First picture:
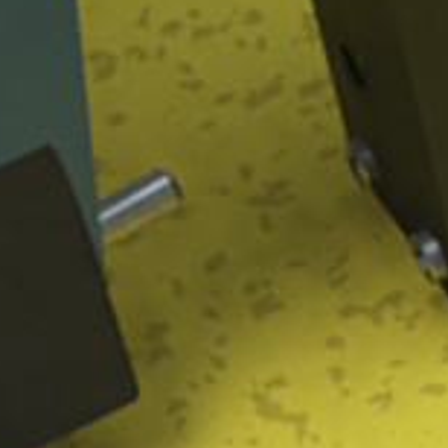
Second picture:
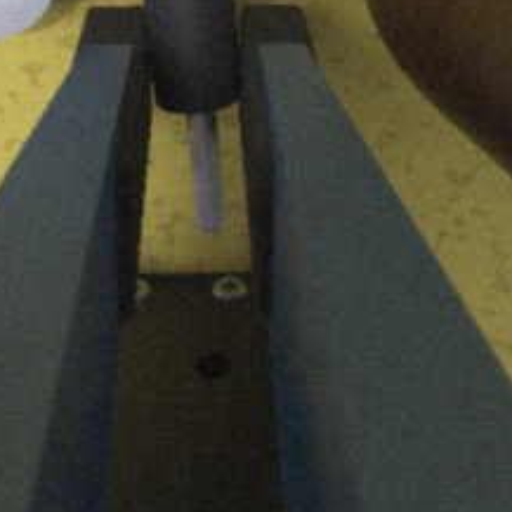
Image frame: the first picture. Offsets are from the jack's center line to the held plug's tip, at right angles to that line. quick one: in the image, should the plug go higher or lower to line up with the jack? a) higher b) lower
a

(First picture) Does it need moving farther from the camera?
No.

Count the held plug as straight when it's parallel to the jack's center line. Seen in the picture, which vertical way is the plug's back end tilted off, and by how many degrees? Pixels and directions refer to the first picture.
Down, 4.4°

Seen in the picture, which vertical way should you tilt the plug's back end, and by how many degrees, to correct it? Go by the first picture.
Up, 4.4°

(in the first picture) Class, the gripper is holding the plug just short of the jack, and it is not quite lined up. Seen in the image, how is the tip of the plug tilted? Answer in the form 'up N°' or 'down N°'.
up 4.4°
